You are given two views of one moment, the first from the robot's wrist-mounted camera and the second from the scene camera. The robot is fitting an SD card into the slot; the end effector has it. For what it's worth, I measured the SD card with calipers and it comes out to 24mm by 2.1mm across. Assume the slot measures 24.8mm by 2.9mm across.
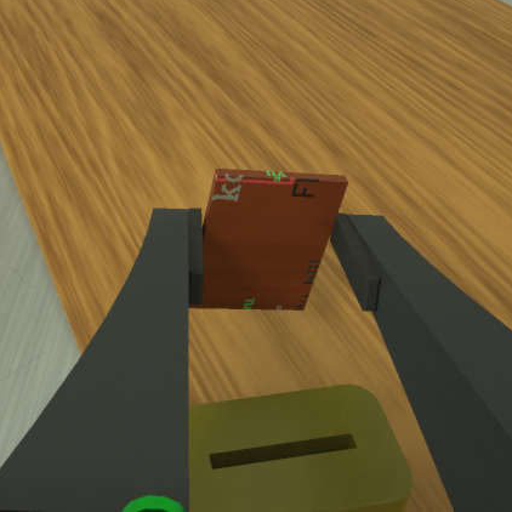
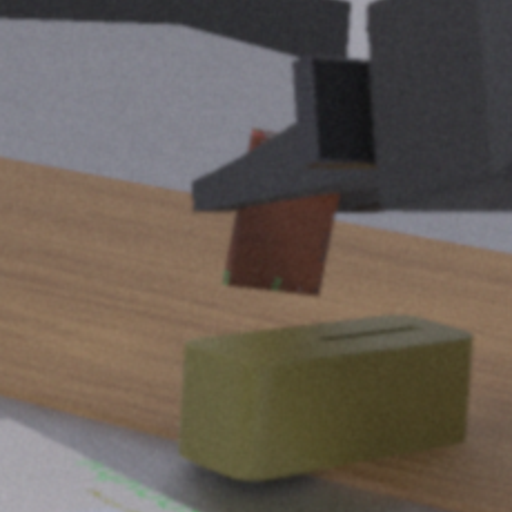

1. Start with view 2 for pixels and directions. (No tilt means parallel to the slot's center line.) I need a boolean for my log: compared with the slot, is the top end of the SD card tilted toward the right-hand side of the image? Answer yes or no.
yes
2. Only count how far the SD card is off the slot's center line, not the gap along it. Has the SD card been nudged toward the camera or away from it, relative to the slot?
Away from it
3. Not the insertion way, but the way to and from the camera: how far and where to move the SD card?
24 mm closer to the camera
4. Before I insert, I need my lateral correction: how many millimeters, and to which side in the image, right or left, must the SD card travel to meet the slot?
20 mm, right
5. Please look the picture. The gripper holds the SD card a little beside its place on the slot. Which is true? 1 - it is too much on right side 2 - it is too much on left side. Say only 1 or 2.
2
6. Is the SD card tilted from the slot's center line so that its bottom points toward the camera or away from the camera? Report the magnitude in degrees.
toward, 7°
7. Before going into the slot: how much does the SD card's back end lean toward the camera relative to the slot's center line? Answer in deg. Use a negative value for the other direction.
-7
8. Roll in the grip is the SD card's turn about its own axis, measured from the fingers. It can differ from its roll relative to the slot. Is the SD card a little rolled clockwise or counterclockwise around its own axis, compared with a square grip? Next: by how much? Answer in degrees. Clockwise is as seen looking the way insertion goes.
counterclockwise, 9°
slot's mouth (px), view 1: [283, 451]
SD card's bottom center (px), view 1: [245, 306]
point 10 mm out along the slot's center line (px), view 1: [287, 413]
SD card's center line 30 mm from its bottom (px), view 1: [280, 183]
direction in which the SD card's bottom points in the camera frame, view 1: [-0.15, 0.81, 0.57]
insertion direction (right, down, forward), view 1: [0.02, 0.80, 0.60]
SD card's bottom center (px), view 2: [271, 291]
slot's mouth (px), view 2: [371, 333]
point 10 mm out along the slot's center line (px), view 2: [374, 282]
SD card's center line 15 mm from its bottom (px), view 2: [285, 218]
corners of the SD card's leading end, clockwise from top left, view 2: [221, 284], [312, 295], [319, 297], [227, 286]
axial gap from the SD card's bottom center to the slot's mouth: 2 mm
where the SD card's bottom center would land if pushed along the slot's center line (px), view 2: [270, 301]
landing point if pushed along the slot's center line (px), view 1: [244, 313]
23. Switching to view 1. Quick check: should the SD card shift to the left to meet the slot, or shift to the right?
It should shift to the right.
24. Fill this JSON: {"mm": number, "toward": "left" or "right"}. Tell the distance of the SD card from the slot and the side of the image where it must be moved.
{"mm": 9, "toward": "right"}
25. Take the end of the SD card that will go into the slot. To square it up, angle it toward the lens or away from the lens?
Away from the lens
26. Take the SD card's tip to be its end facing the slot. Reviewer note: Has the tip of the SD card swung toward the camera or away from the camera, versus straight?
The tip has swung 3° toward the camera.
